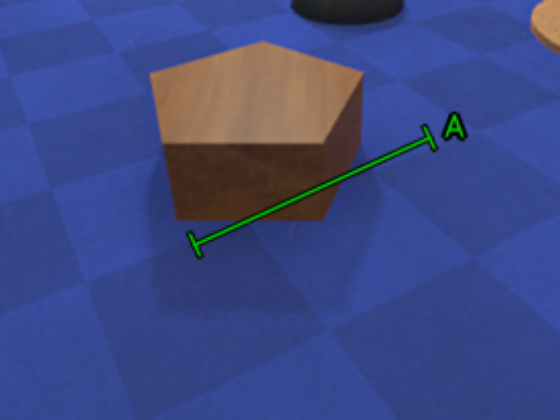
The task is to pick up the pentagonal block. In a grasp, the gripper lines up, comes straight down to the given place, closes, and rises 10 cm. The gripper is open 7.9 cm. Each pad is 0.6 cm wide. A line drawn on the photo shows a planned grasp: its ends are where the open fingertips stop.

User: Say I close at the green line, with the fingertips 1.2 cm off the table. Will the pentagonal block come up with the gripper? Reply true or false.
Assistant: false
